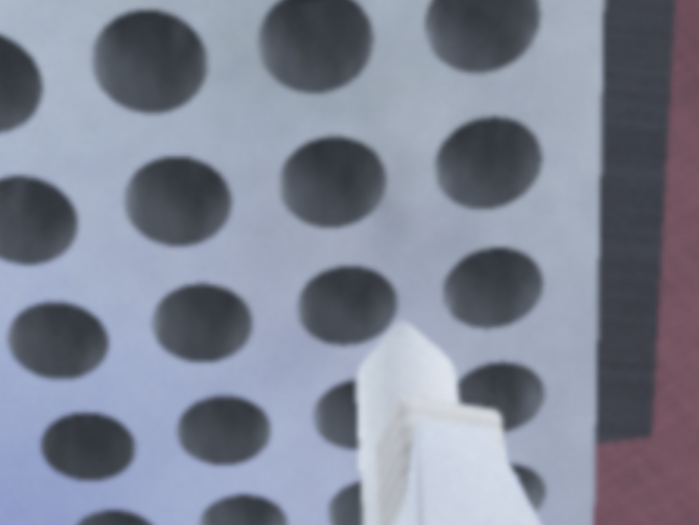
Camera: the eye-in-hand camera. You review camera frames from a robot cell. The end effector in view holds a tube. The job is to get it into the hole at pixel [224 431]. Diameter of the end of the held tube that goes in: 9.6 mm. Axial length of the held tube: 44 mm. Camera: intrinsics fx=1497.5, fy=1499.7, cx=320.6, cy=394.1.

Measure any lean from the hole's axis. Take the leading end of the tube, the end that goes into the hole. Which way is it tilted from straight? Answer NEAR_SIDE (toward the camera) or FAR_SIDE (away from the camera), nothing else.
FAR_SIDE
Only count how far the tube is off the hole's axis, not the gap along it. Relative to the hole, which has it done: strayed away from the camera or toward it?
toward
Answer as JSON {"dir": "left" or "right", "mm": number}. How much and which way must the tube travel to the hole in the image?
{"dir": "left", "mm": 20.1}
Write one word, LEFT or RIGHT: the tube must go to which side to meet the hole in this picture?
LEFT
